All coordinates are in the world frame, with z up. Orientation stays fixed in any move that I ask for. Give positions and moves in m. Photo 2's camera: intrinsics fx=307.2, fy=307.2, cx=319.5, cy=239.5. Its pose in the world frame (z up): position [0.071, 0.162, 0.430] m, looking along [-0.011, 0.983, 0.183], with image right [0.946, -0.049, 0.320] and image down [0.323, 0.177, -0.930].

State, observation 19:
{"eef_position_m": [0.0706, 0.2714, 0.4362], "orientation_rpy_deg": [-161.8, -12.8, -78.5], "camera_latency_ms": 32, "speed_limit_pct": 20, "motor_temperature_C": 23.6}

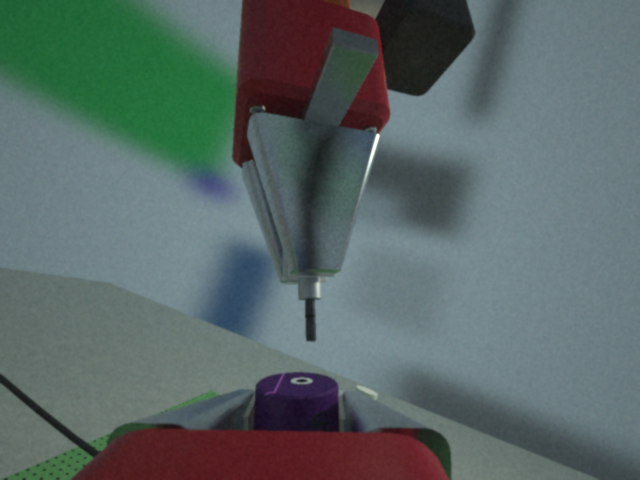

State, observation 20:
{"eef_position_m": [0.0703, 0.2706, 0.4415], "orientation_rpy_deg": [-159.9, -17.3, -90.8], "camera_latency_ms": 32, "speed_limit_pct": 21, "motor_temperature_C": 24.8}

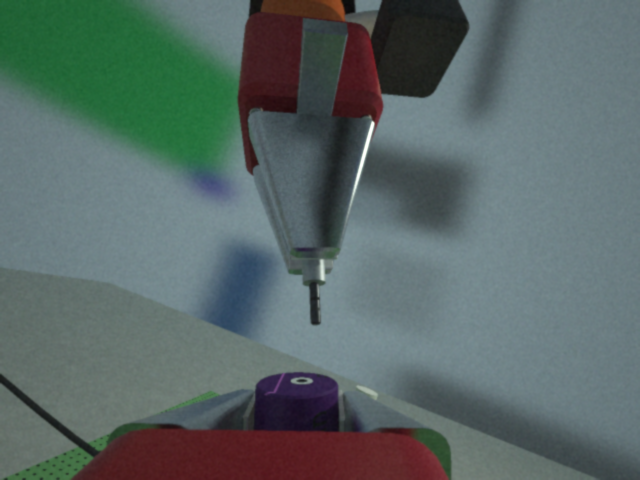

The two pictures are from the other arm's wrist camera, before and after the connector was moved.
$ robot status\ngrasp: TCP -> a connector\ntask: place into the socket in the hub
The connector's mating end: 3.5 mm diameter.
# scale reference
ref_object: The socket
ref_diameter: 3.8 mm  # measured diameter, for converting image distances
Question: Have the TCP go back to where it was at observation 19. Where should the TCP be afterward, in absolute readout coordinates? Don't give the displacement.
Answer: [0.0706, 0.2714, 0.4362]

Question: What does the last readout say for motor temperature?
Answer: 24.8 C

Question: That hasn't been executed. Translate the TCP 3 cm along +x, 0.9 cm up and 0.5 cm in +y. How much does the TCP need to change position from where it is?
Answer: [0.0300, 0.0050, 0.0090]
